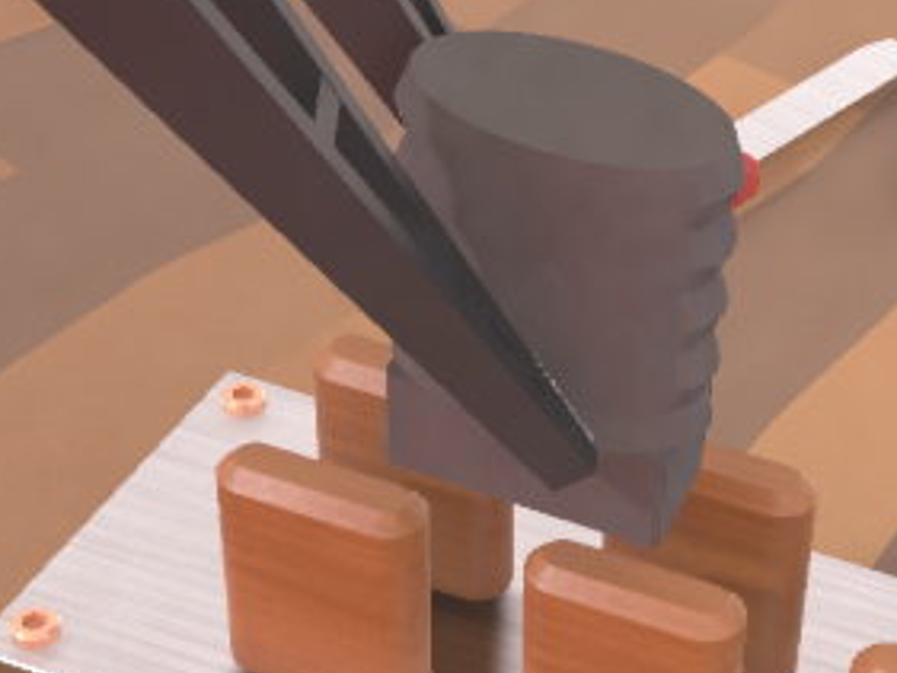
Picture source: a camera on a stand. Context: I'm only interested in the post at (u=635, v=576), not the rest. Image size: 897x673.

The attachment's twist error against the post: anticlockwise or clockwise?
The twist error is anticlockwise.
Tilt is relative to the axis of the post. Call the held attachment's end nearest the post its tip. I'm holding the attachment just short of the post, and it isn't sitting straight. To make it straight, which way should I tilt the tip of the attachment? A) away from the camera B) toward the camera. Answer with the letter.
B
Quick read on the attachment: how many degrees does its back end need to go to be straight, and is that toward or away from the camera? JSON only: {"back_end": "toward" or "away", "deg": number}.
{"back_end": "away", "deg": 3.6}
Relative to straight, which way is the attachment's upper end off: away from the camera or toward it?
Its upper end is off toward the camera.
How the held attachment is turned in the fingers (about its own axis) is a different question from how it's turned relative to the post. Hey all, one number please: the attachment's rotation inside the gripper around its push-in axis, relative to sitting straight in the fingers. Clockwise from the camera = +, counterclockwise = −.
21.3°
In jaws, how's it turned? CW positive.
+21.3°
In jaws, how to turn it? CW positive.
-21.3°
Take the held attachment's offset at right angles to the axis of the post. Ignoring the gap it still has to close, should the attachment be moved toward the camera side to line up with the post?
Yes
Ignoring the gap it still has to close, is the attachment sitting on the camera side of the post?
No
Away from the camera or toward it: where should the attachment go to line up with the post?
Toward it
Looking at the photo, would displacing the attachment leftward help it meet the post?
No
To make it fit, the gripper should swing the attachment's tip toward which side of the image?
Right
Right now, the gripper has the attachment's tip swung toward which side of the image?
Left
